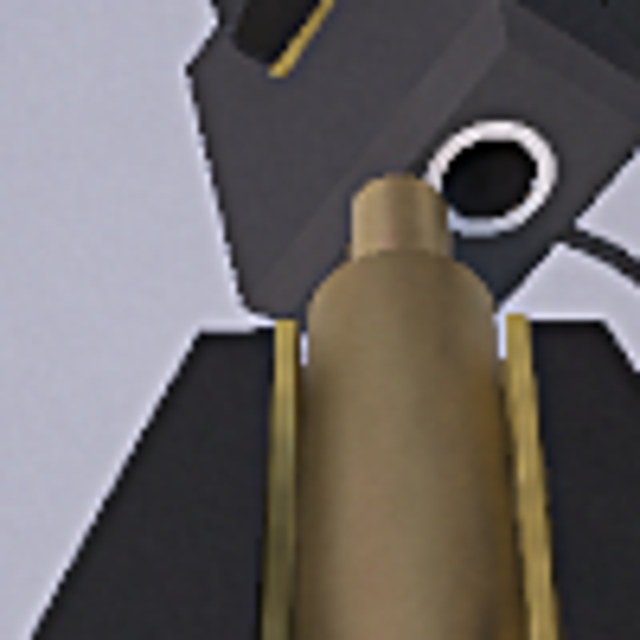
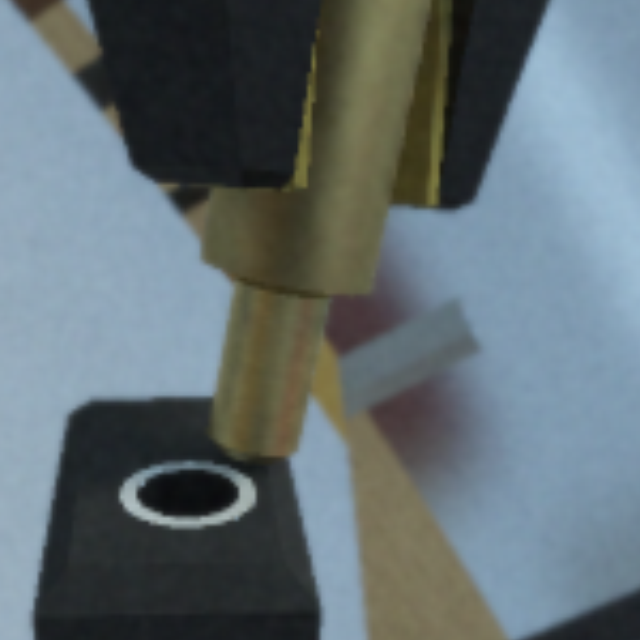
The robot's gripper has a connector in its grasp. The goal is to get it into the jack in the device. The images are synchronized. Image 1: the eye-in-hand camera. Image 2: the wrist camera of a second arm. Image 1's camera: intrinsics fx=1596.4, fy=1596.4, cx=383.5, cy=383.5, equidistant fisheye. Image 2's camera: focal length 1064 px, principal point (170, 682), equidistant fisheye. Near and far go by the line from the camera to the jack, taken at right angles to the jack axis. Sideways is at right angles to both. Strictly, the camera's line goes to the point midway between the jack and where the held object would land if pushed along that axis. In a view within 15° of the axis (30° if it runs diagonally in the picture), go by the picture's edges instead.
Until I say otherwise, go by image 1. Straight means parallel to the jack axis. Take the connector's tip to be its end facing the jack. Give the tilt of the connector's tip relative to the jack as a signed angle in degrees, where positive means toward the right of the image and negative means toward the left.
+11°
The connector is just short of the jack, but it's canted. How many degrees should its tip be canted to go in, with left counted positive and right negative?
+11°
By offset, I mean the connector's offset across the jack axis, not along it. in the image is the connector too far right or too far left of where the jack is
too far left
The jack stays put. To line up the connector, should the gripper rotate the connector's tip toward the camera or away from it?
Rotate the tip 5° toward the camera.
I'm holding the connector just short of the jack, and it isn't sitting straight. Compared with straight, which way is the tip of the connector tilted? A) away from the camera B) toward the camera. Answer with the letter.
A
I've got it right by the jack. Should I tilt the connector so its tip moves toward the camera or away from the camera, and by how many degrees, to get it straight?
Tip toward the camera, 5°
